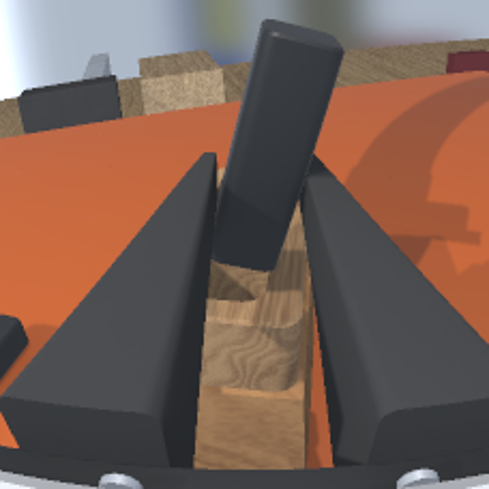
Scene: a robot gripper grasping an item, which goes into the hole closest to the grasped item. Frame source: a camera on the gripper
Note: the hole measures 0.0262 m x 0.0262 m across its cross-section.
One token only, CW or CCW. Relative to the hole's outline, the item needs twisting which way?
CW

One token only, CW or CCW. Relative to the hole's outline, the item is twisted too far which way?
CCW

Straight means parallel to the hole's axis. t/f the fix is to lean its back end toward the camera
false

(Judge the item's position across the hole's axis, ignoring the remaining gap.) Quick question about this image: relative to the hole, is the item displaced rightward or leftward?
It's displaced rightward.

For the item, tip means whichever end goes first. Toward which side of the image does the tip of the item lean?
Left

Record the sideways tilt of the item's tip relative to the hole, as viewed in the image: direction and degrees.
Left, 14°
